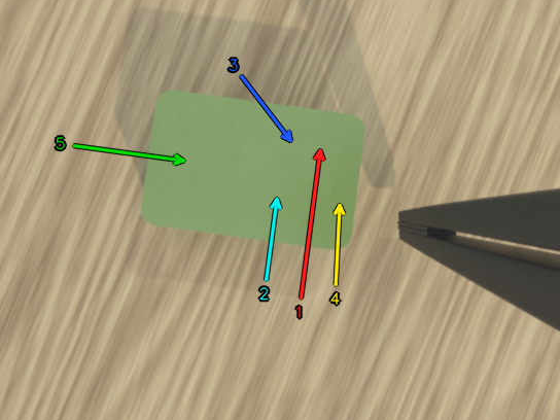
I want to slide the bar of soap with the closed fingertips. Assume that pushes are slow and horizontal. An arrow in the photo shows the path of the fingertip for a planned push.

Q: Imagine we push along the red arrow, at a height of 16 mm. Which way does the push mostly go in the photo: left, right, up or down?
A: up

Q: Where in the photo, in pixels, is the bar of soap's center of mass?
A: [251, 171]

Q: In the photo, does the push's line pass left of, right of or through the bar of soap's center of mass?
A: Right of it

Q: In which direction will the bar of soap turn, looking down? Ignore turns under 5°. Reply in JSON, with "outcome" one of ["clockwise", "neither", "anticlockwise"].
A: {"outcome": "anticlockwise"}
